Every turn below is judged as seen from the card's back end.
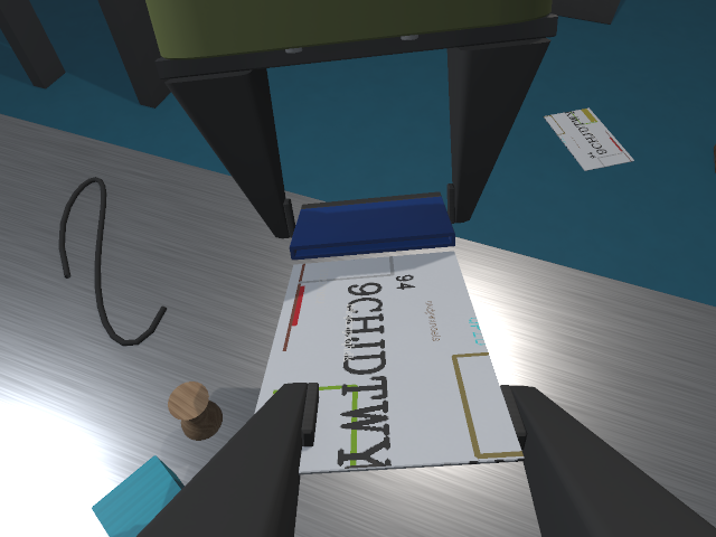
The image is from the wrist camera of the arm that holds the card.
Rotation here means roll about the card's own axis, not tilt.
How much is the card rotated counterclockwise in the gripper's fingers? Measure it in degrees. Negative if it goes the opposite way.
6
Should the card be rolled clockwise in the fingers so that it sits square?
yes
